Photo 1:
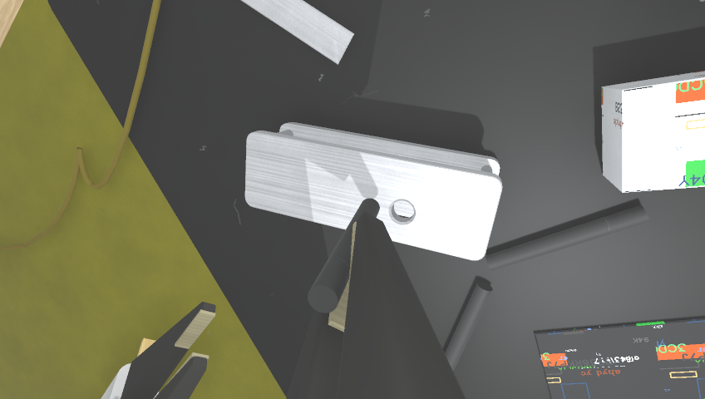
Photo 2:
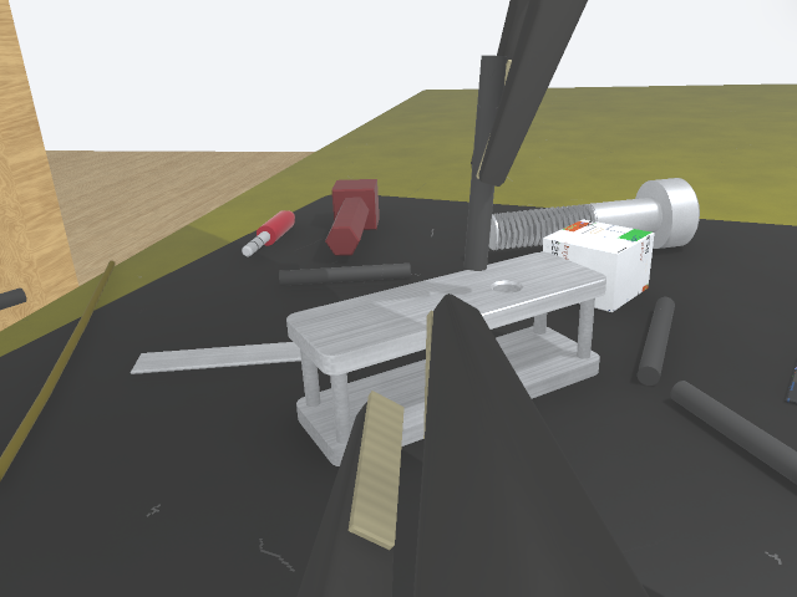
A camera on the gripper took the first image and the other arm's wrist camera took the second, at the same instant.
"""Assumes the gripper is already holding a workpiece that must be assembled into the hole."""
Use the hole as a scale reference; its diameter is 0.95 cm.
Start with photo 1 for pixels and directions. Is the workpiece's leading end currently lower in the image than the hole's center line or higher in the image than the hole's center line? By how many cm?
Higher, 0.38 cm

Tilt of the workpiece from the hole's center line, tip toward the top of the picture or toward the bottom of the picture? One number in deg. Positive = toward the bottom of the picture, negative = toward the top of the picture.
-1.0

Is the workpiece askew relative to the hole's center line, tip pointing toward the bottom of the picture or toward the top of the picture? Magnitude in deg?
Up, 1.0°

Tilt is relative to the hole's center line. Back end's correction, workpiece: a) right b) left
b
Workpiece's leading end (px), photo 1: [370, 207]
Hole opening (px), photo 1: [402, 212]
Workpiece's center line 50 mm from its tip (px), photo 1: [340, 265]
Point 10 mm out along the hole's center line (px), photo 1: [397, 220]
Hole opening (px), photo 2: [506, 286]
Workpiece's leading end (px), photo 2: [475, 267]
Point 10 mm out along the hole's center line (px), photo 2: [507, 259]
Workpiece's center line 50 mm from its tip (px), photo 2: [488, 115]
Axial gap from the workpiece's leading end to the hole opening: 0.90 cm
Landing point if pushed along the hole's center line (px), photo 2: [475, 291]
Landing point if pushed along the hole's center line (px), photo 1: [375, 200]
